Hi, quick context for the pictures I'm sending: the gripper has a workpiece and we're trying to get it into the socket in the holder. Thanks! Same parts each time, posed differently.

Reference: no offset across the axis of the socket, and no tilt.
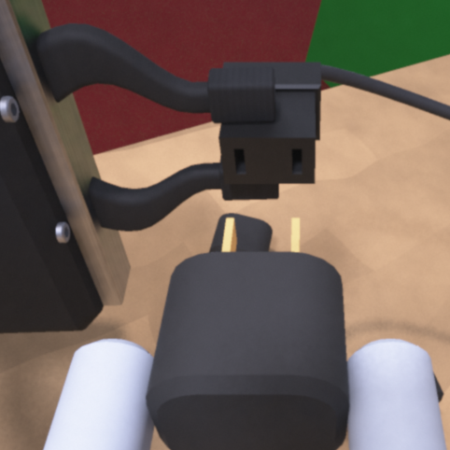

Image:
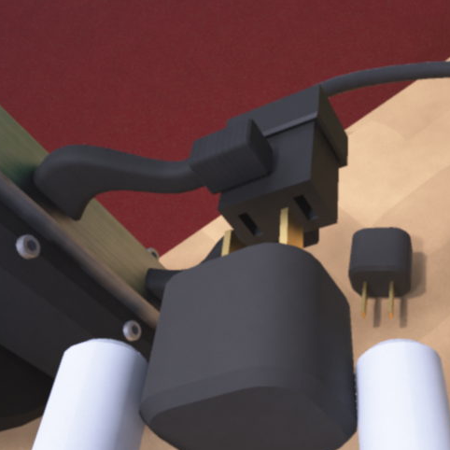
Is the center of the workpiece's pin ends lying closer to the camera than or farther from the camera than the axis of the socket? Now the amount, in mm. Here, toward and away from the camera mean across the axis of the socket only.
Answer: 0 mm
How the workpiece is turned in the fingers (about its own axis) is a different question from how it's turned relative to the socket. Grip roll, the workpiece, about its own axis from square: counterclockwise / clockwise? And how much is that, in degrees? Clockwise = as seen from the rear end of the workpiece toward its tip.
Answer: 27° counterclockwise
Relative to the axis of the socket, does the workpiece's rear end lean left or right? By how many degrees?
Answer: 3° right
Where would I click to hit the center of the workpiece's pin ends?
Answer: (263, 228)
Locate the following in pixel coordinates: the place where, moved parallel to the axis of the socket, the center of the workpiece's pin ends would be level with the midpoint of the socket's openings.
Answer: (265, 213)

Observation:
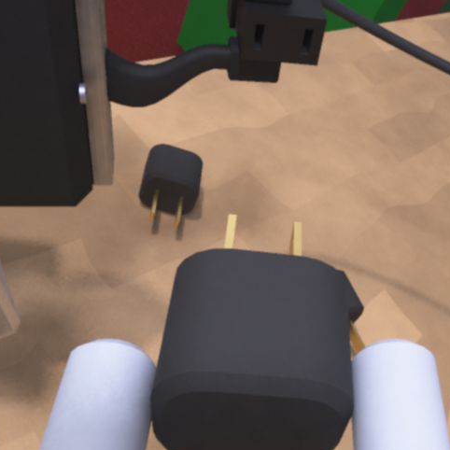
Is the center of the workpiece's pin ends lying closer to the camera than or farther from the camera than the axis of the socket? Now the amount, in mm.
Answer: 6 mm farther
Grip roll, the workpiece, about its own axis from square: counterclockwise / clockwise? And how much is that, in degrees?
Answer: 9° clockwise
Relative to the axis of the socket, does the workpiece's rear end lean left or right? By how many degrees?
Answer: 9° left
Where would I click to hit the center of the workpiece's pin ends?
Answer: (263, 228)
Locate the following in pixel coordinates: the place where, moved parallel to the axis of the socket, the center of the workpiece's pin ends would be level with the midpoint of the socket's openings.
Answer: (240, 68)

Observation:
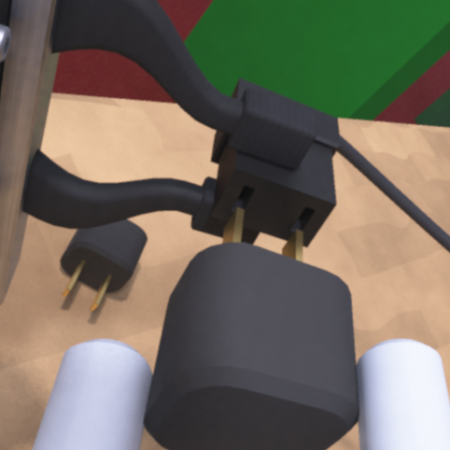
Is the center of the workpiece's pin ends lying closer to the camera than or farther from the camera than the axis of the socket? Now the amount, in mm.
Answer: 4 mm farther
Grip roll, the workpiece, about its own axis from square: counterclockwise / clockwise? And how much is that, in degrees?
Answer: 28° clockwise
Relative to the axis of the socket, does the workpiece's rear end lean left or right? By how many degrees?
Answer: 1° left
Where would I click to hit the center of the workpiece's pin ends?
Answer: (263, 228)
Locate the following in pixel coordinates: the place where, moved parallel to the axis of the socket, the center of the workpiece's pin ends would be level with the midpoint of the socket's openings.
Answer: (264, 225)

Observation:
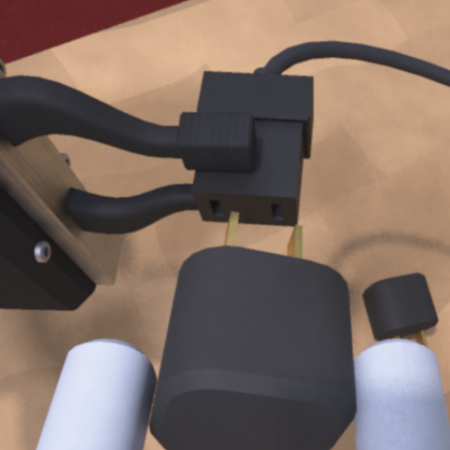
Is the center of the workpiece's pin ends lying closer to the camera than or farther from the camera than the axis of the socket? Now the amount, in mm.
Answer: 4 mm closer
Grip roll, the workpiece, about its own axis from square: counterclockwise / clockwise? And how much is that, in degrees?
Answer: 16° clockwise
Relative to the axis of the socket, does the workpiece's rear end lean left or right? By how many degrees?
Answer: 1° right
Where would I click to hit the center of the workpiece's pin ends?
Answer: (263, 228)
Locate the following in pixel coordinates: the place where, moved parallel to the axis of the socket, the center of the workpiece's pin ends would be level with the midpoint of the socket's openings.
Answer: (266, 202)

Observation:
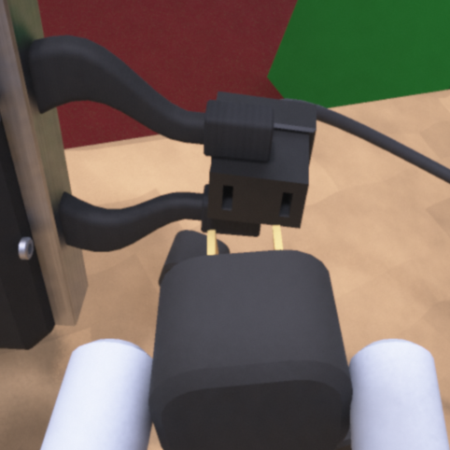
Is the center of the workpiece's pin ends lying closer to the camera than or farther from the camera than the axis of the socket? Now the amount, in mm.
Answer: 1 mm closer
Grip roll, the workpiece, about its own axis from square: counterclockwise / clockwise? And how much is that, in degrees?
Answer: 0°
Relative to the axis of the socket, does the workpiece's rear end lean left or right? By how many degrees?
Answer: 6° right
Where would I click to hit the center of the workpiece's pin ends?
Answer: (245, 238)
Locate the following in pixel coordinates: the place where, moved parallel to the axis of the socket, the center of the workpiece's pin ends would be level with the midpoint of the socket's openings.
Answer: (249, 198)

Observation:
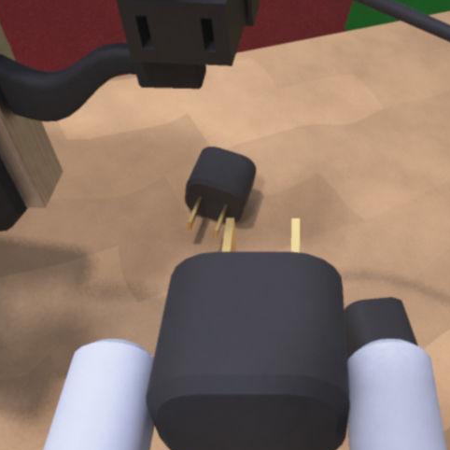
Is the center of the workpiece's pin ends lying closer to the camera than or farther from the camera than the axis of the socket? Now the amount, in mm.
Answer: 18 mm farther
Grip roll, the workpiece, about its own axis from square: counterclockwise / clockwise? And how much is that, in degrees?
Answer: 0°
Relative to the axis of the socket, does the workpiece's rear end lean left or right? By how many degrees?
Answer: 4° right
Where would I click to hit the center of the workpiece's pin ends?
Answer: (263, 228)
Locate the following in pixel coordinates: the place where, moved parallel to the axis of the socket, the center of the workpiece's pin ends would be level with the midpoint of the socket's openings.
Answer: (279, 142)

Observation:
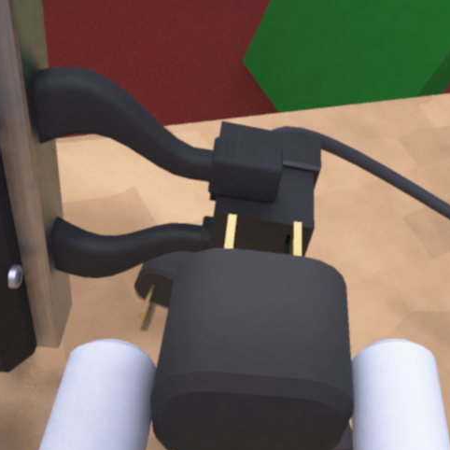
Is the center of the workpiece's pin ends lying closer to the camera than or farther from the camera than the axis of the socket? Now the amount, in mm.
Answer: 8 mm closer
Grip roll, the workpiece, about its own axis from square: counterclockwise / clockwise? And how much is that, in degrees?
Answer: 9° clockwise
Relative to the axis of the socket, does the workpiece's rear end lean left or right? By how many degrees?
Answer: 0°
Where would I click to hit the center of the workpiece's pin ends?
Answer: (263, 228)
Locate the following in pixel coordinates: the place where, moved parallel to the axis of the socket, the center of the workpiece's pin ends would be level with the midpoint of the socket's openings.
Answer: (264, 214)
